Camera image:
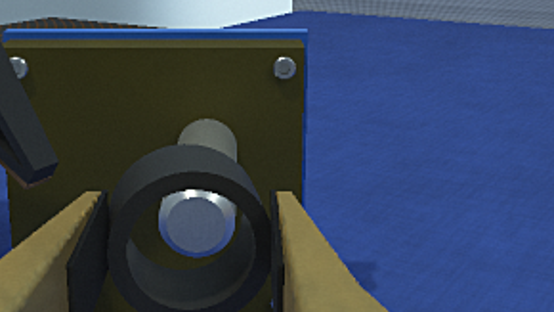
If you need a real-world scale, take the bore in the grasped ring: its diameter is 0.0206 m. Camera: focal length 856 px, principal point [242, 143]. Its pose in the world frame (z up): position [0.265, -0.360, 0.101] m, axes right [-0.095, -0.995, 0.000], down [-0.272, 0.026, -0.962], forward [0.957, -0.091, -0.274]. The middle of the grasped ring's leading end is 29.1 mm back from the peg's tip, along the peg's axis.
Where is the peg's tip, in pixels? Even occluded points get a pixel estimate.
[196, 224]
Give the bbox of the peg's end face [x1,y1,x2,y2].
[166, 197, 225, 252]
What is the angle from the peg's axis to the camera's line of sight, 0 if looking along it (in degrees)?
22°
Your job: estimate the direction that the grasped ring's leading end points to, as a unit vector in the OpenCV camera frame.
[-0.14, -0.28, 0.95]
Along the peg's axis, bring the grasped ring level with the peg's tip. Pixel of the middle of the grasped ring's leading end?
[193, 166]
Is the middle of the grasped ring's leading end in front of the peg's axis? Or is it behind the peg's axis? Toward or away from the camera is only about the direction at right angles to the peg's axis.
In front
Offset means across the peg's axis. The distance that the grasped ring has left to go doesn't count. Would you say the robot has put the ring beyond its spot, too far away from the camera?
No
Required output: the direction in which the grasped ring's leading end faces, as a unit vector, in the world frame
[1.00, 0.04, 0.01]
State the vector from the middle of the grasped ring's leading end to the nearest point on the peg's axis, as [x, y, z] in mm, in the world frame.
[0.0, -0.3, -13.0]
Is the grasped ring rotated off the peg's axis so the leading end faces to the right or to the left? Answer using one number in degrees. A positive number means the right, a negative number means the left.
-8
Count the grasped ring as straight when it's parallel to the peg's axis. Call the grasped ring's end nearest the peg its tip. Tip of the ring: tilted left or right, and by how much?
Left by 8°
